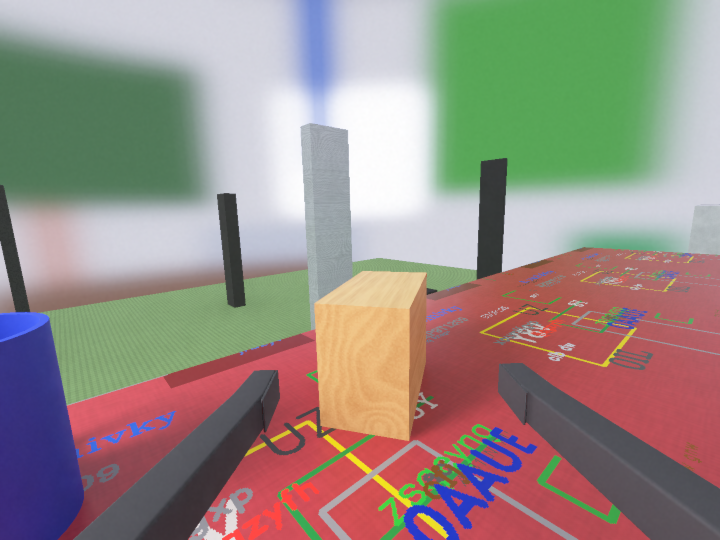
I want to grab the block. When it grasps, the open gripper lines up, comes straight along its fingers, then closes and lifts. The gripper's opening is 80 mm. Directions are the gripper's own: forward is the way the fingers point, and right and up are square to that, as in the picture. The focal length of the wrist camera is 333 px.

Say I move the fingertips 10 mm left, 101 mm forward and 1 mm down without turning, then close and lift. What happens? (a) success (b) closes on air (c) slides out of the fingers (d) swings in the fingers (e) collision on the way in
c
